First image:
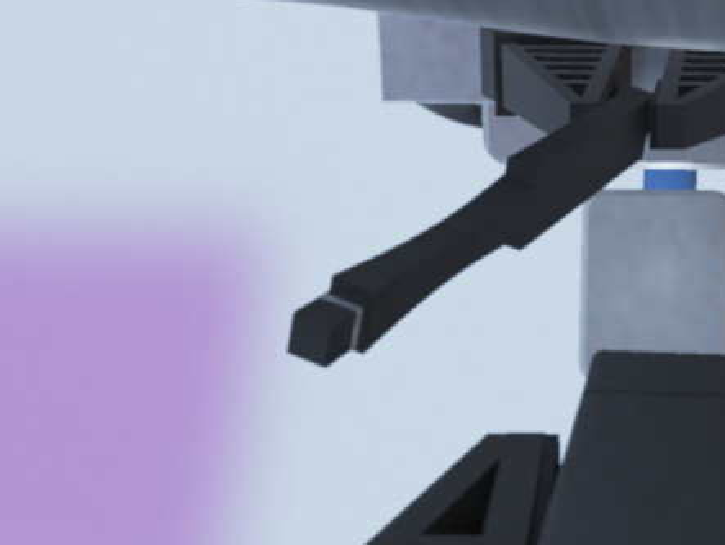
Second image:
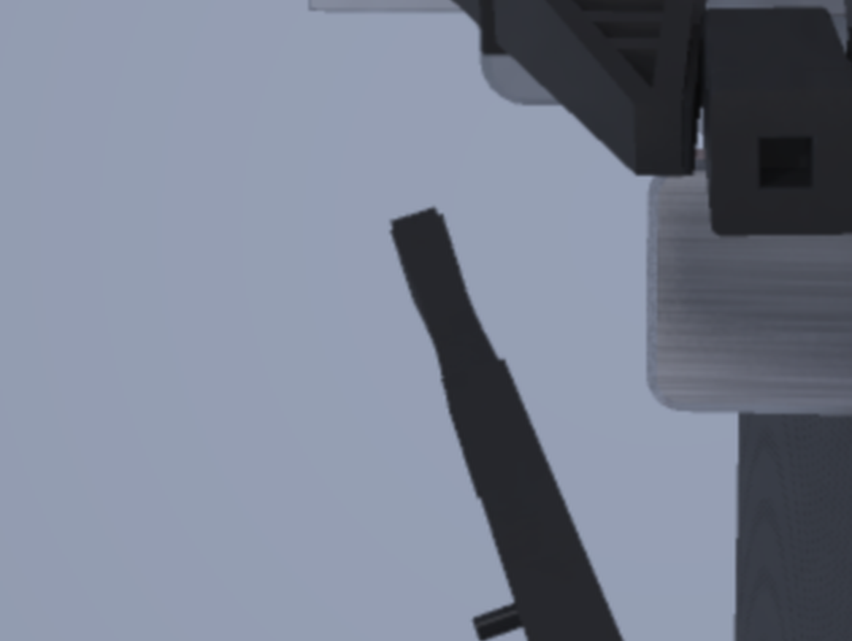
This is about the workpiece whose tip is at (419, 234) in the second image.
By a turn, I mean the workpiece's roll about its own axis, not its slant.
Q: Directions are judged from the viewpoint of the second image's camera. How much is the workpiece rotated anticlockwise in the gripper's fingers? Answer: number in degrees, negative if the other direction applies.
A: 14
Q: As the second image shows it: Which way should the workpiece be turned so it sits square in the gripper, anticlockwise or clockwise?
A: Clockwise
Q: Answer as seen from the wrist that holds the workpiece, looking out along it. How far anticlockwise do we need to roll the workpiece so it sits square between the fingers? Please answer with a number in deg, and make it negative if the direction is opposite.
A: -14
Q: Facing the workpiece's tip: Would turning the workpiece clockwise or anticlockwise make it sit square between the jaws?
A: Anticlockwise
